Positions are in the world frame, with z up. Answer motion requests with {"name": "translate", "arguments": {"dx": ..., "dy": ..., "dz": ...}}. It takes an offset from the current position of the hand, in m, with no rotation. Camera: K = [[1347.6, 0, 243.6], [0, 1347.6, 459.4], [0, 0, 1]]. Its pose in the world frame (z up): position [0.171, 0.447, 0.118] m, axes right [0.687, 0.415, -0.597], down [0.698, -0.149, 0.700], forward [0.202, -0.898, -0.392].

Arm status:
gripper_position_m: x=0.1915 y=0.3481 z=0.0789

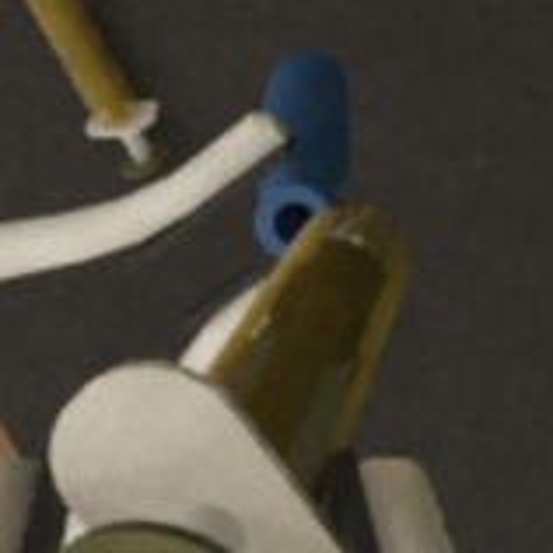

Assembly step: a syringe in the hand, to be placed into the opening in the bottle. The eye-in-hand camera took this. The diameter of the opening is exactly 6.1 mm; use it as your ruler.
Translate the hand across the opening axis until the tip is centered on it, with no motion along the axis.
{"name": "translate", "arguments": {"dx": -0.0054, "dy": -0.0060, "dz": 0.0068}}

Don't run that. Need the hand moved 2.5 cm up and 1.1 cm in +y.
{"name": "translate", "arguments": {"dx": 0.0000, "dy": 0.0110, "dz": 0.0250}}
